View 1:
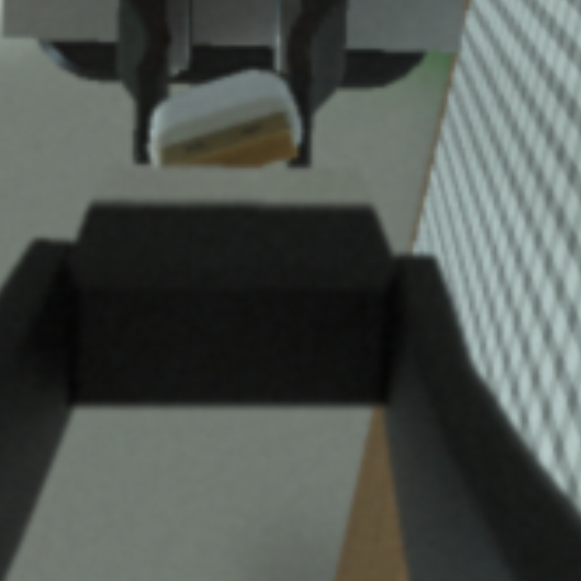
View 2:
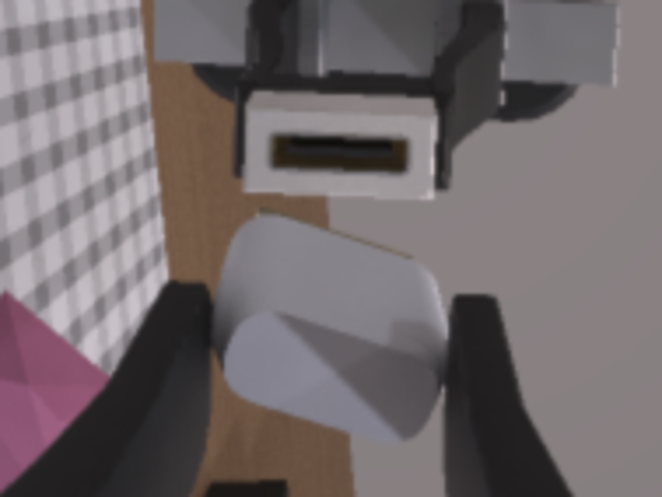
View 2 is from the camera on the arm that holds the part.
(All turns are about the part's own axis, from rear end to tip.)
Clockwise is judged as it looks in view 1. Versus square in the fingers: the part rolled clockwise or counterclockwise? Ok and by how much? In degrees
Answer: Counterclockwise, 18 degrees
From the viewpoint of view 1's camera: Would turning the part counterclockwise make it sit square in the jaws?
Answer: No
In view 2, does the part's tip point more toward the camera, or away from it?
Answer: Away
